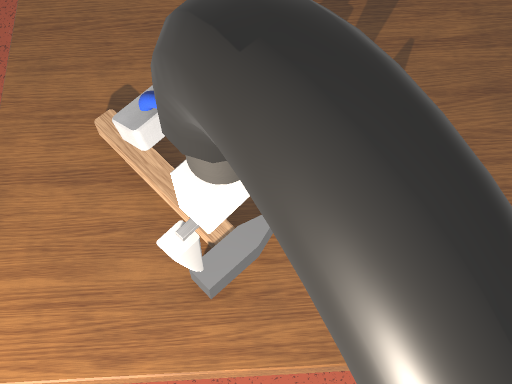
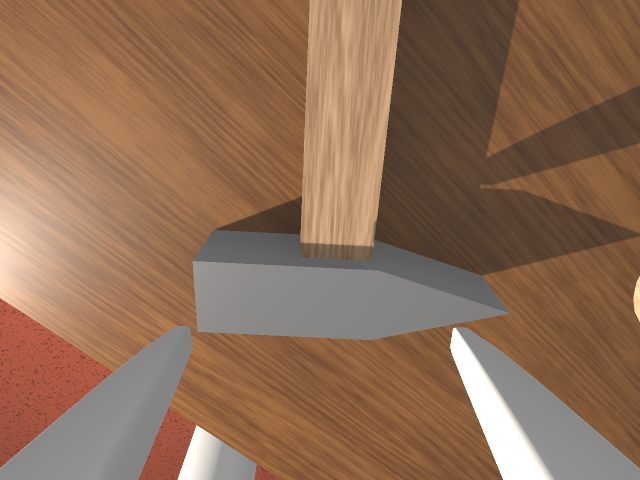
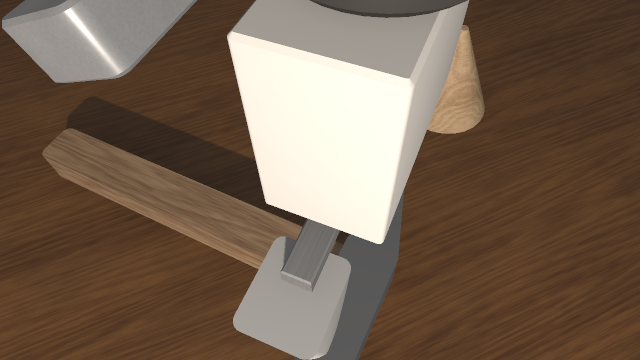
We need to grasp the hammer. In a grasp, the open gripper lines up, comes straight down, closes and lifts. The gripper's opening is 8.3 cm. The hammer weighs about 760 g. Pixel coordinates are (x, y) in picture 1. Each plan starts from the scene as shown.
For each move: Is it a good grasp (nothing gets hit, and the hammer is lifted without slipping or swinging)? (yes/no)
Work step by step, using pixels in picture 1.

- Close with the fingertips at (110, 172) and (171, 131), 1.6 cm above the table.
Way in: clear.
The fingers overlap it by 0.6 cm from their tips.
Width at the pads: 2.7 cm
Once gripped, the pads press on it head-on.
Weight: about 760 g
Center of mass: (226, 245), 15.0 cm horizontally from the middle of where it's gripped
That's more twist than the pads can resist.
Answer: no

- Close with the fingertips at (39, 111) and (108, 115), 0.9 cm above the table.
Way in: a finger hits the hammer at (107, 111).
Answer: no
